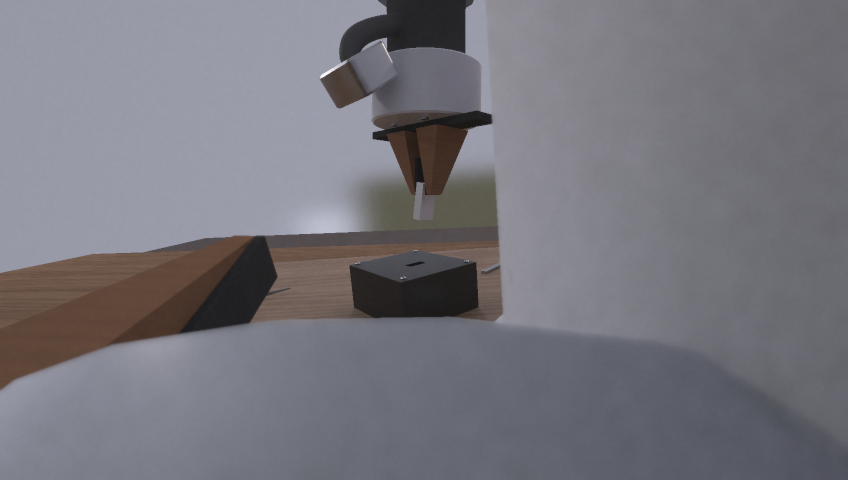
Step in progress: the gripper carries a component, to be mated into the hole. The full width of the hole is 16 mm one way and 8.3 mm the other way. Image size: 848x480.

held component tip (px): (422, 219)
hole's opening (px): (415, 264)
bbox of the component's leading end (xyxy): [412, 217, 432, 220]
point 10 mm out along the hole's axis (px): (414, 252)
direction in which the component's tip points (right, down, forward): [-0.11, 0.97, 0.21]
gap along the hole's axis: 37.0 mm
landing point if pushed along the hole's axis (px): (426, 263)
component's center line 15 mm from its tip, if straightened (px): (421, 200)
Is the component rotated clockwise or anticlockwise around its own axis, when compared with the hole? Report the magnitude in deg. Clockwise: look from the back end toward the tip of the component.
anticlockwise, 8°
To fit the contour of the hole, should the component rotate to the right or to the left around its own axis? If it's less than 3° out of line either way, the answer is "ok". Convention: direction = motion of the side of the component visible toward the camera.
left
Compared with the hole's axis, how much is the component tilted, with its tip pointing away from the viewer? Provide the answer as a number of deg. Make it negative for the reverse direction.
+3
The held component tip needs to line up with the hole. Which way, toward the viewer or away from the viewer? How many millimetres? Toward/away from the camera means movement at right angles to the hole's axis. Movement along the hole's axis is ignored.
Unclear from this view: probably between 9.0 mm toward and 6.0 mm away. A closer look or another angle would help.
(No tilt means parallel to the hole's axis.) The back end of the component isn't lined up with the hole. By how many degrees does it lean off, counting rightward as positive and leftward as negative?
+11°
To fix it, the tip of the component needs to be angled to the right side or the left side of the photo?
It needs to be angled to the right side.
